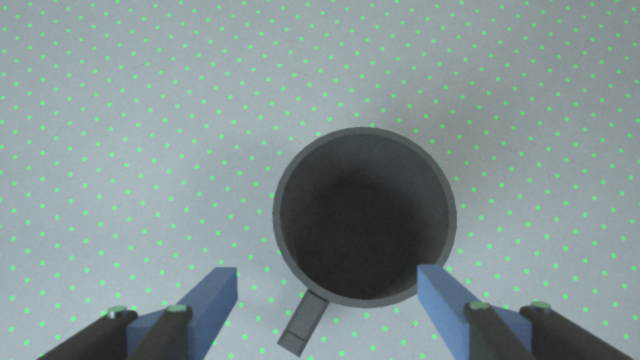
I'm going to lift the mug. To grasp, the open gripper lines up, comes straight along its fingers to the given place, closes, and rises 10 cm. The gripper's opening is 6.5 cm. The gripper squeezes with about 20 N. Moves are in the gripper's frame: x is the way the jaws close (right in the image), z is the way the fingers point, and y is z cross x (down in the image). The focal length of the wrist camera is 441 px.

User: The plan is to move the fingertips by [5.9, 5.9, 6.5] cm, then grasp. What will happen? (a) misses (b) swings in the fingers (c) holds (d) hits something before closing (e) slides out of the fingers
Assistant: a
